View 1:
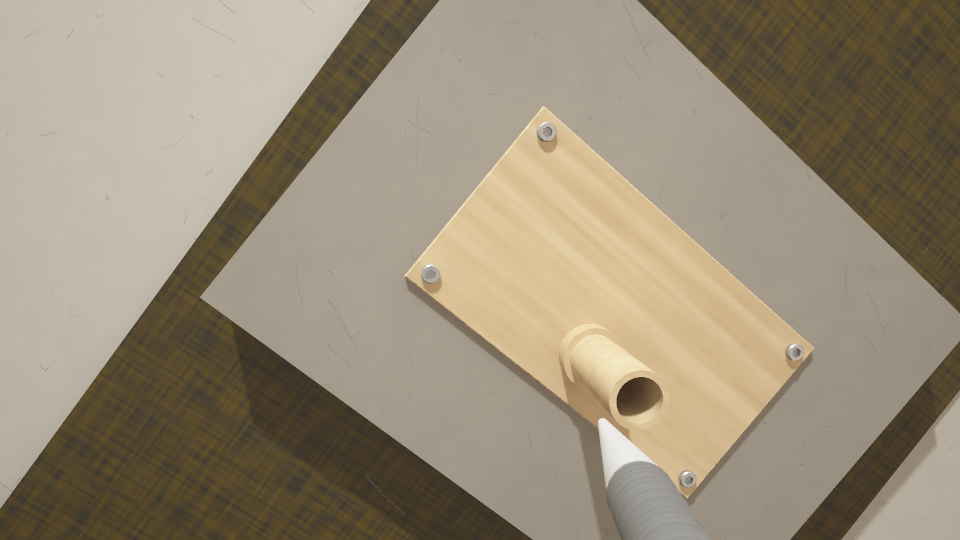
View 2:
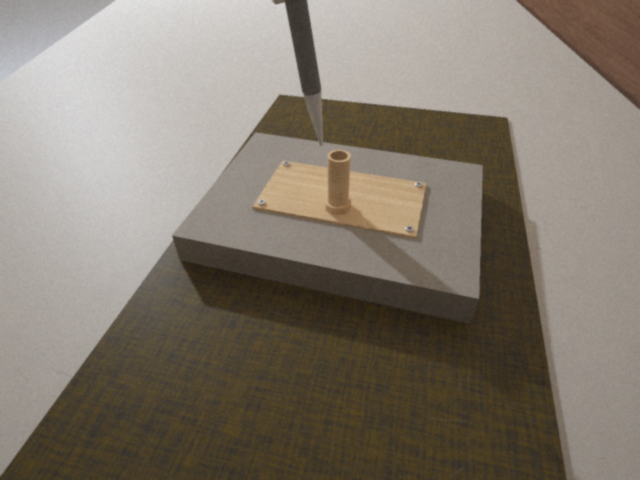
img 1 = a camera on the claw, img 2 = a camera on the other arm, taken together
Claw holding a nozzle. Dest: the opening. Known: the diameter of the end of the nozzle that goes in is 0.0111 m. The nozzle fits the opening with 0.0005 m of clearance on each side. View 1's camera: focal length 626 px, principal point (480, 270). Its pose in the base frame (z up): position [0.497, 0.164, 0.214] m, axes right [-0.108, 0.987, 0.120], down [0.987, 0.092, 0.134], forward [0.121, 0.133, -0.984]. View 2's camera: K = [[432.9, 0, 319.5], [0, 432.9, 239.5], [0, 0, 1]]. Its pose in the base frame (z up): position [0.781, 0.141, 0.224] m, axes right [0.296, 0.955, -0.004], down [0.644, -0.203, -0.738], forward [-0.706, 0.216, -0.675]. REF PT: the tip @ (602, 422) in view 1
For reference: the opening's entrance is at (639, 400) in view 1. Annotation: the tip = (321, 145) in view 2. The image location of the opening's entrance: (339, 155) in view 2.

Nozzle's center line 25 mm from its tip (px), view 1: (625, 466)
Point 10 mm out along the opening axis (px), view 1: (655, 415)
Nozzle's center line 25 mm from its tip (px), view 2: (315, 109)
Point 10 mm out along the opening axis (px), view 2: (339, 142)
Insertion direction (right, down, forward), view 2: [0.00, 0.74, 0.67]
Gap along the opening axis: 11 mm
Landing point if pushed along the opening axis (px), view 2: (321, 160)
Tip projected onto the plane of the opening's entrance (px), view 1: (588, 405)
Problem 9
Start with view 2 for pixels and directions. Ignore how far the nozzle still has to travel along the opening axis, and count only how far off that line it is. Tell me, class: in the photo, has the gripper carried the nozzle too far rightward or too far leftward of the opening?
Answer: It has carried it too far leftward.
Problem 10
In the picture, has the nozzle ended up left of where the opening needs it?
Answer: Yes
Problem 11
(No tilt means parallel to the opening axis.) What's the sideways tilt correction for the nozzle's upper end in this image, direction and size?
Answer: Right, 9°
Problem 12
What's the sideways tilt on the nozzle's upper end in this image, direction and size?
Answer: Left, 9°
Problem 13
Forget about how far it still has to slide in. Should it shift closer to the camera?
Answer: No
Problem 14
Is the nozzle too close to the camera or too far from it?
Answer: Too close
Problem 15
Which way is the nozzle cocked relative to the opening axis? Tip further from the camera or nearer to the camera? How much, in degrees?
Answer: Further, 1°
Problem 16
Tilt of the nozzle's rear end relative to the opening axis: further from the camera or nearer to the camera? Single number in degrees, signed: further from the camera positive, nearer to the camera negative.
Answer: -1
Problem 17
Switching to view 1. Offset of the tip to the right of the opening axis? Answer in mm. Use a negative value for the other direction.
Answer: -13
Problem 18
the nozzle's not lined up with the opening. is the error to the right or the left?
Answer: to the left
